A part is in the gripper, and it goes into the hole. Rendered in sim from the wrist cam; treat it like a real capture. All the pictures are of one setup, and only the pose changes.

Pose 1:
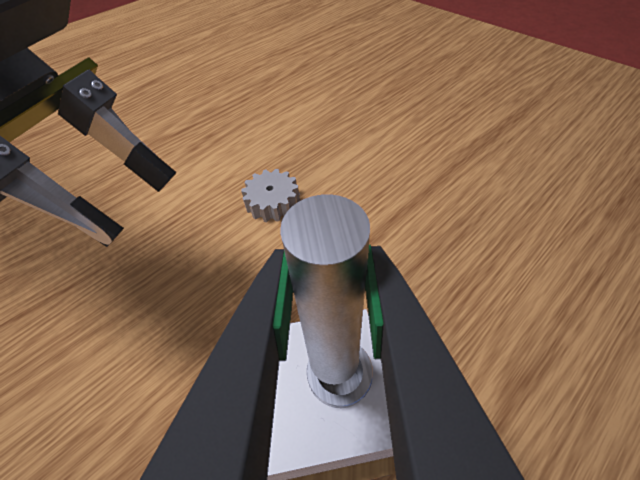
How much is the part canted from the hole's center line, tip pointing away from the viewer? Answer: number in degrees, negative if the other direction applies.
0
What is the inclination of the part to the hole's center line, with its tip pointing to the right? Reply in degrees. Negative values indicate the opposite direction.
0
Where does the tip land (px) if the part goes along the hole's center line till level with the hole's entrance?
(334, 369)

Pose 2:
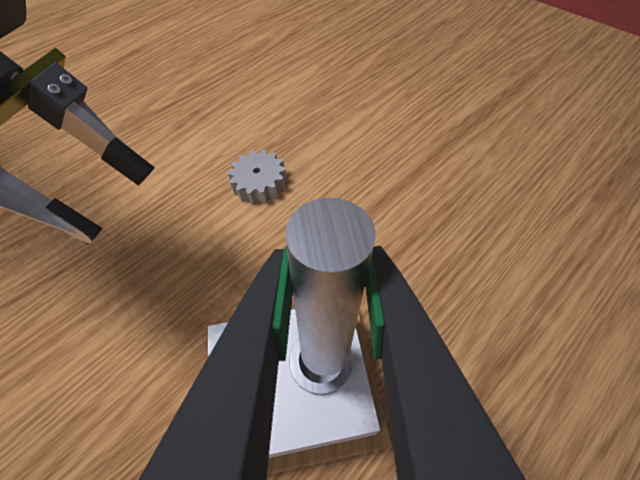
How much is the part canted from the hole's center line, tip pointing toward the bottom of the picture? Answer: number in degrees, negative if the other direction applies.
3
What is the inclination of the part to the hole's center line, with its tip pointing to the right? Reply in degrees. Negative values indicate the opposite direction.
-3
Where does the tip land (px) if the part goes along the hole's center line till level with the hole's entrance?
(326, 360)

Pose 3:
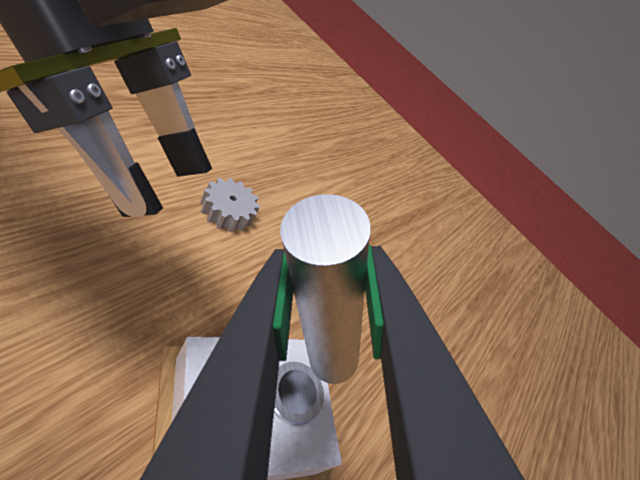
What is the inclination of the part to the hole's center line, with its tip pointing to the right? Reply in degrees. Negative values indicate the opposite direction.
30
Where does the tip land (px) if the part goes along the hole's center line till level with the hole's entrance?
(292, 390)

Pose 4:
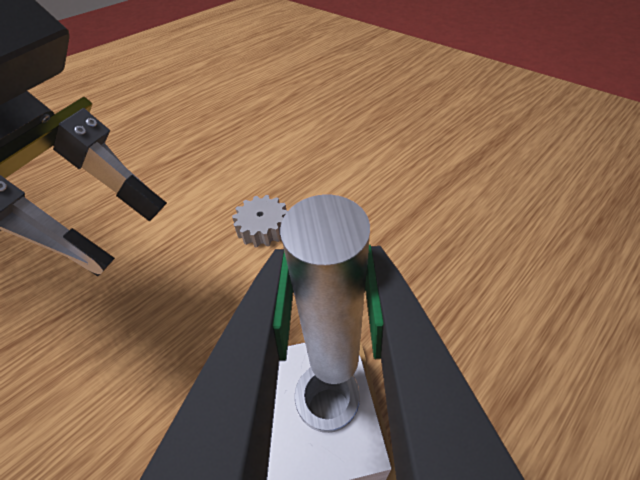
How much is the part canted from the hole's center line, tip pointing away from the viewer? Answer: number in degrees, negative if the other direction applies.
3
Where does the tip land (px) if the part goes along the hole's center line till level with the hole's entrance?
(335, 378)

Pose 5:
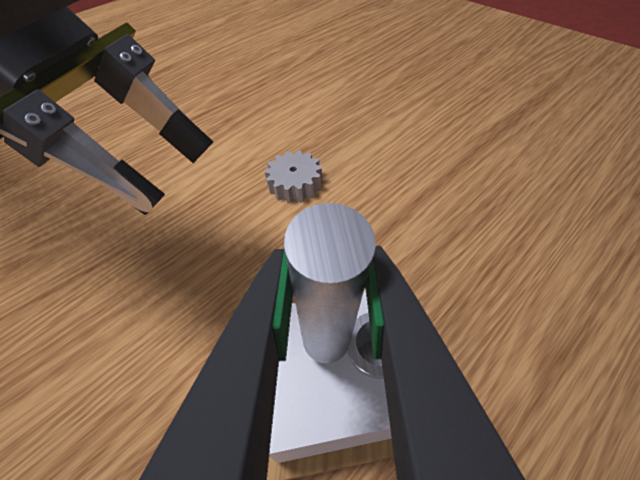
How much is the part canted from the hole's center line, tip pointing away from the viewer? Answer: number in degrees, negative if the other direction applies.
7
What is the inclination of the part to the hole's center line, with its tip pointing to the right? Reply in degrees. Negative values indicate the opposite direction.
-3
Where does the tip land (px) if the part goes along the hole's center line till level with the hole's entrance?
(326, 342)

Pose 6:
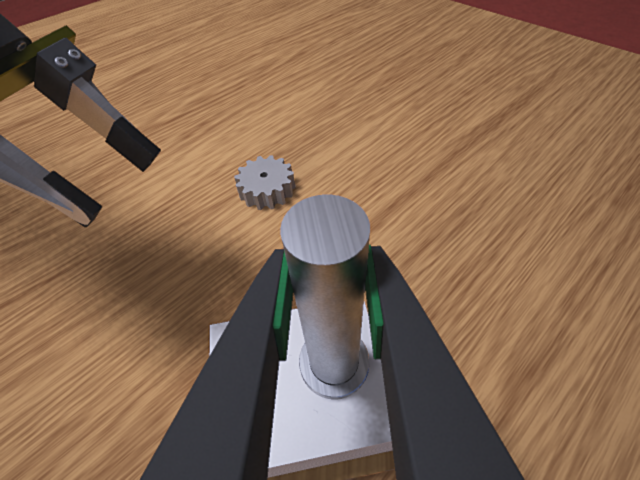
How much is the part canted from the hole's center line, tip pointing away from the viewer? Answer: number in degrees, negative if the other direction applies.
0
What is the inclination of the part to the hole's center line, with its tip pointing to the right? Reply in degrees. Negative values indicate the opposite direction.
0
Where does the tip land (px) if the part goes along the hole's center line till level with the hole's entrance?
(334, 359)

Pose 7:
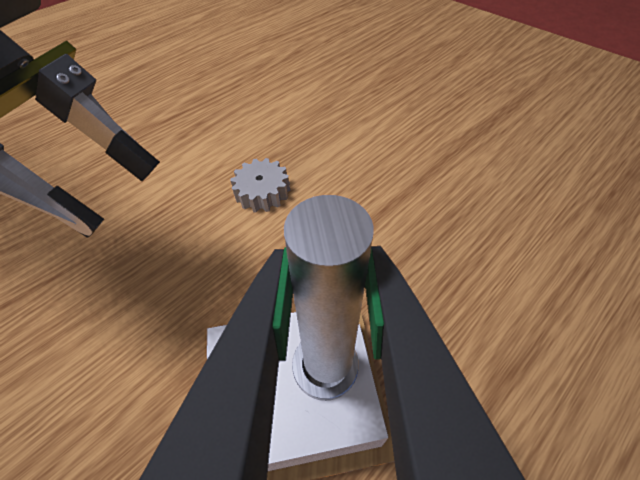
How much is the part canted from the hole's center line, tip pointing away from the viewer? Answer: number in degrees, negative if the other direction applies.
-1
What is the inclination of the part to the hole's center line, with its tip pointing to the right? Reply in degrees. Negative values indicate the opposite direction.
-1
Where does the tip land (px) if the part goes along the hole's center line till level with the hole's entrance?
(328, 365)

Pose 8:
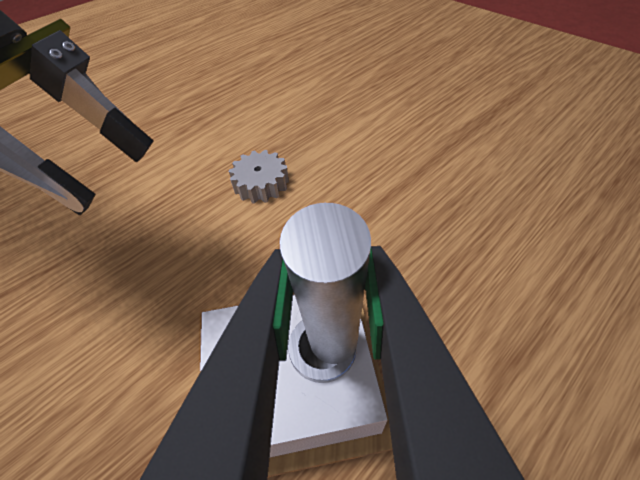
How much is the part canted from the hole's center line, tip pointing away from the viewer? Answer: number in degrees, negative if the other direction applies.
7
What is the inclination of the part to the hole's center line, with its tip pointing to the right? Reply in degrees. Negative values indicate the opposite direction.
1
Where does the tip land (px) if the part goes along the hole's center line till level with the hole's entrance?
(333, 340)
